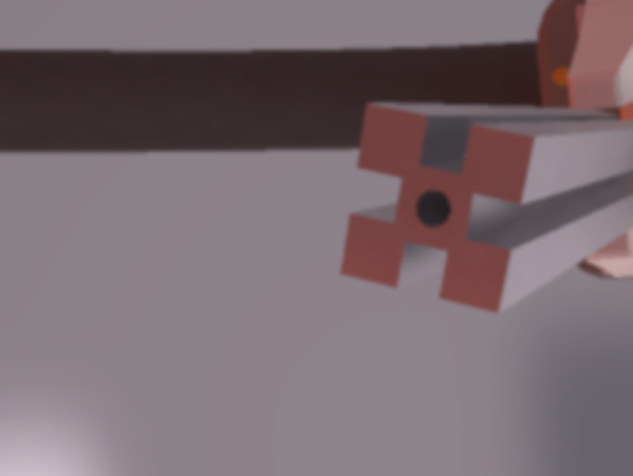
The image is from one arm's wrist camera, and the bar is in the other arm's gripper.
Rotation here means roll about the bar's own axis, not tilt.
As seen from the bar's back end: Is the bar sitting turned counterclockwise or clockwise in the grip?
Counterclockwise
